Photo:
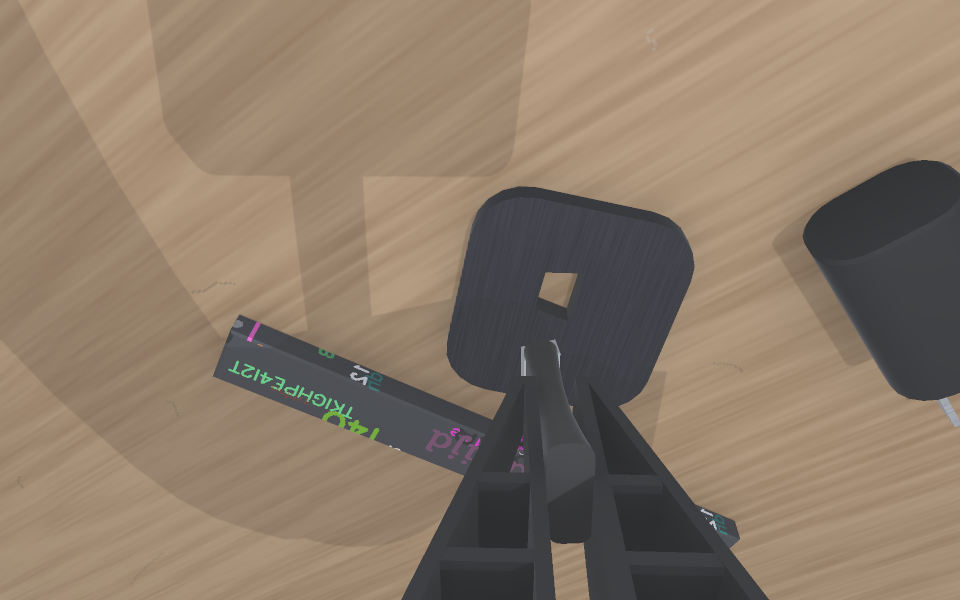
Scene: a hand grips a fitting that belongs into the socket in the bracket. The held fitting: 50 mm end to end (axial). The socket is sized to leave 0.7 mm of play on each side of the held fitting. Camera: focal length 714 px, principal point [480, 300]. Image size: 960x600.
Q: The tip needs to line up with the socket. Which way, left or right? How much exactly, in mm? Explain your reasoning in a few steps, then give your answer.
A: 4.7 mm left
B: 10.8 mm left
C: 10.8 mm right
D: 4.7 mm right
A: Tip at [537, 366], socket at [557, 294]
Gap along the axis ≈ 22.5 mm
Pushed straight in, it lands at [536, 303]
Its miss has a component of 21.5 px left
Scale that way ≈ 4.54 px/mm
Offset = 21.5 / 4.54 = 4.7 mm
Answer: D

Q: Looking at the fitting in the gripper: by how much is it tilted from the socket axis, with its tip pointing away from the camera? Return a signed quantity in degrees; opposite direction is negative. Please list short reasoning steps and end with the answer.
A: Tip at [537, 366]
30 mm back along its center line: [554, 430]
If it were straight, that would be at [539, 482]
The difference has a component of 43.9 px towards the camera
At about 4.56 px/mm, that's 43.9 / 4.56 = 9.6 mm
Its rear end leans asin(9.6 / 30) = 19° that way, so its tip points away from the camera
Answer: 19

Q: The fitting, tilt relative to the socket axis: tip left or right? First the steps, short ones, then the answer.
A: Tip at [537, 366]
30 mm back along its center line: [554, 430]
If it were straight, that would be at [539, 482]
The difference has a component of 16.5 px right
At about 6.36 px/mm, that's 16.5 / 6.36 = 2.6 mm
Its rear end leans asin(2.6 / 30) = 5° that way, so its tip points left
Answer: Left

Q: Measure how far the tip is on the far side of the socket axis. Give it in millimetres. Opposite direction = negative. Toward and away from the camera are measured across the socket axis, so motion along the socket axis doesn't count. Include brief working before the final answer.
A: Tip at [537, 366], socket at [557, 294]
Gap along the axis ≈ 22.5 mm
Pushed straight in, it lands at [536, 303]
Its miss has a component of 7.9 px away from the camera
Scale that way ≈ 3.8 px/mm
Offset = 7.9 / 3.8 = 2.1 mm
Answer: 2.1

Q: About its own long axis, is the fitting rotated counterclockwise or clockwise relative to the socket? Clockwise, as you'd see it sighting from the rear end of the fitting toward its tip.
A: Counterclockwise

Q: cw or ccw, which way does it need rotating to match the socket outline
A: cw

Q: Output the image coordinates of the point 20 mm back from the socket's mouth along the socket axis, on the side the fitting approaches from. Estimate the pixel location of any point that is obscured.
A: [561, 349]

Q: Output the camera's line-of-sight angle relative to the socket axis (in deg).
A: 33°

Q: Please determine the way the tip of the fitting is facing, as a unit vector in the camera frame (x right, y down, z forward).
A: [-0.01, -0.24, 0.97]
